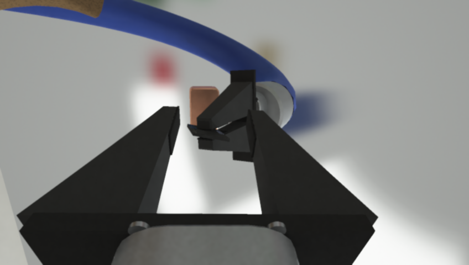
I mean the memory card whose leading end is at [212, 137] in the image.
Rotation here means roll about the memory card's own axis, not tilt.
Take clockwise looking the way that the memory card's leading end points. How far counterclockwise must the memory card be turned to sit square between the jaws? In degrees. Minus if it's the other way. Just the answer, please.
-16
